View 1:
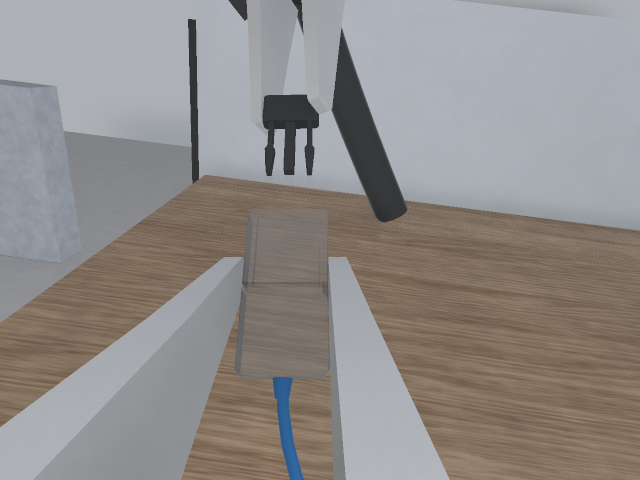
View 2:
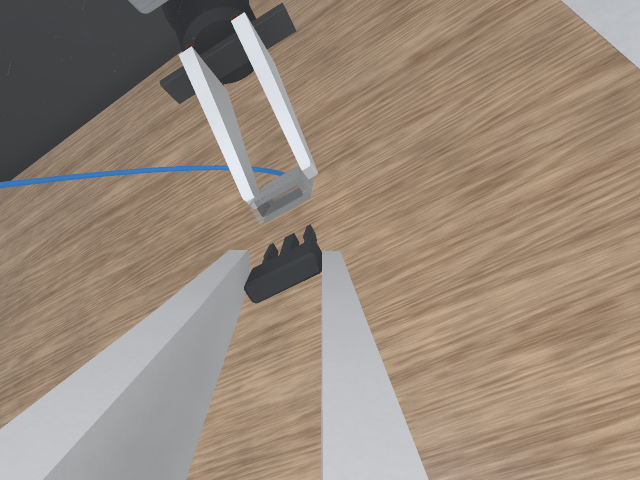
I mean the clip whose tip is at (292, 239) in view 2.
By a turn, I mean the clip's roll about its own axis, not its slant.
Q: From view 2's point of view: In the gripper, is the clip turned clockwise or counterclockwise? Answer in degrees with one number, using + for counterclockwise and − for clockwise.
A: 28
